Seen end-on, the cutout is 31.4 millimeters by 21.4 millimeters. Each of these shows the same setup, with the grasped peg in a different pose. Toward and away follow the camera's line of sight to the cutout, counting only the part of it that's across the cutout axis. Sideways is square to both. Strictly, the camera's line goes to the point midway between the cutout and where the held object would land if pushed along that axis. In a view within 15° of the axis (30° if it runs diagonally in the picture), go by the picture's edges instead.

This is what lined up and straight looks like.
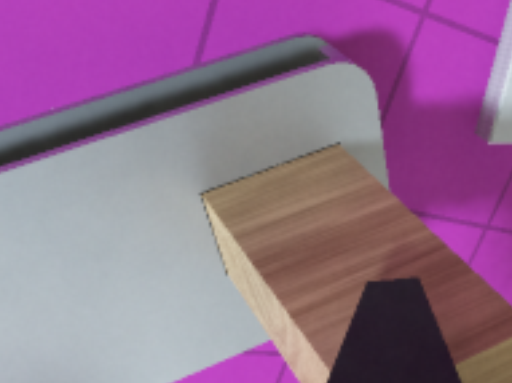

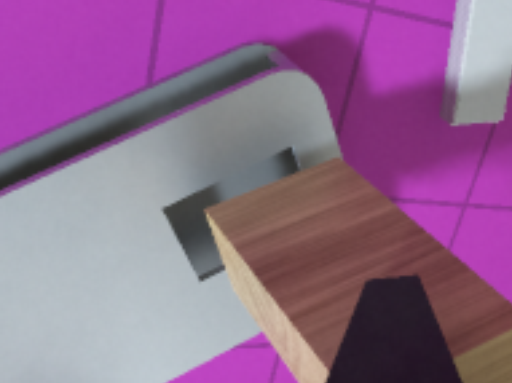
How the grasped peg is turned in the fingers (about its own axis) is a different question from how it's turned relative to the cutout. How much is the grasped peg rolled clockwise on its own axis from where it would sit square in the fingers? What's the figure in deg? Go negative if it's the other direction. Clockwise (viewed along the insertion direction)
-1
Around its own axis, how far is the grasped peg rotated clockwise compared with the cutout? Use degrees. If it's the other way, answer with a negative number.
5
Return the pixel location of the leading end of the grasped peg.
[285, 223]
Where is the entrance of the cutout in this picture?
[245, 215]
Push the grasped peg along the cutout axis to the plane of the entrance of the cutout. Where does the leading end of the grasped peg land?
[268, 203]

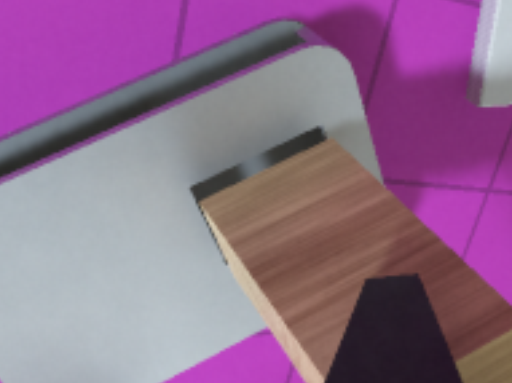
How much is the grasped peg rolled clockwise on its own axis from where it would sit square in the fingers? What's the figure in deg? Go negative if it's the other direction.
-6
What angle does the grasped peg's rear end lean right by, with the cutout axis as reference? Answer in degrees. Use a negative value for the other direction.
0
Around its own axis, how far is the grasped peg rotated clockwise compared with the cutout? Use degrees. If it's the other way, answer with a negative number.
0
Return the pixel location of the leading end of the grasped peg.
[282, 208]
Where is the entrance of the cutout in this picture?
[273, 196]
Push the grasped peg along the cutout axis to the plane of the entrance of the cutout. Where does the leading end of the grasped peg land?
[271, 196]

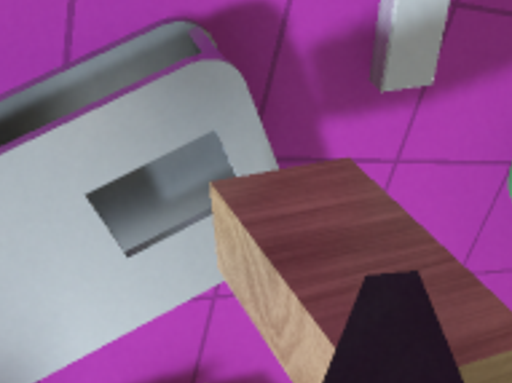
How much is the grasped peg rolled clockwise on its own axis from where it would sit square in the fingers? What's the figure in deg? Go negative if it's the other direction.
11
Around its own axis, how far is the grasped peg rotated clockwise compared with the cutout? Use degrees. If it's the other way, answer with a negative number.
20
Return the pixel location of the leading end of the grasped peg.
[283, 213]
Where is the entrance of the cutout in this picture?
[170, 195]
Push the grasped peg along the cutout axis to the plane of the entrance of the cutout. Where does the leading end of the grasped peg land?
[241, 154]

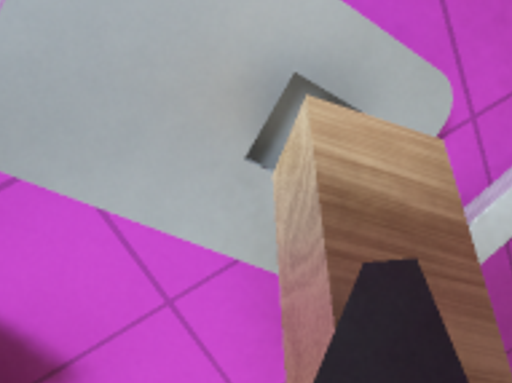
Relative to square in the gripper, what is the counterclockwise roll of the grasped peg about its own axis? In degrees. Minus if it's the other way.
-31
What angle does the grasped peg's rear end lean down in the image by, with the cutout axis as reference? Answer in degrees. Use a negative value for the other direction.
22
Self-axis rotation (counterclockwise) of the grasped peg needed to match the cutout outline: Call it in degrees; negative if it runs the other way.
-16
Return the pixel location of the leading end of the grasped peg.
[357, 157]
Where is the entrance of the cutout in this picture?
[324, 146]
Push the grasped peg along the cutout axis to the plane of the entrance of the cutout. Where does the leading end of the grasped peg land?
[331, 133]

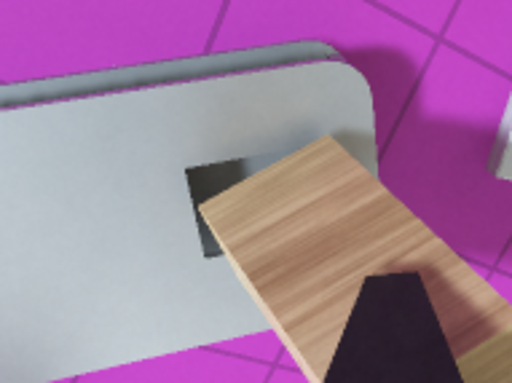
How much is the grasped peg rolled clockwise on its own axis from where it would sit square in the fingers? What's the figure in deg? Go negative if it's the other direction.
-10
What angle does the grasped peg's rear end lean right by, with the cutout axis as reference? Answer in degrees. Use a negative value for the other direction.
7
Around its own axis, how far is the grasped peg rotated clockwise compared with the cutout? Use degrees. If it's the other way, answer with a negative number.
-16
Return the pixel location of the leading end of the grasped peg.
[282, 208]
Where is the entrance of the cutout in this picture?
[267, 201]
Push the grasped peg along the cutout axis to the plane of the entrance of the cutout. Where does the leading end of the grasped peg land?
[277, 199]
